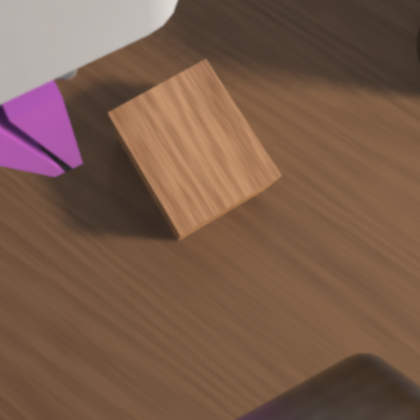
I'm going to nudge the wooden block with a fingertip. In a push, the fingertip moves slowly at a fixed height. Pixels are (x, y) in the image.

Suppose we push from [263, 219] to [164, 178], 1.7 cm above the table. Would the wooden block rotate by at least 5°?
Yes.
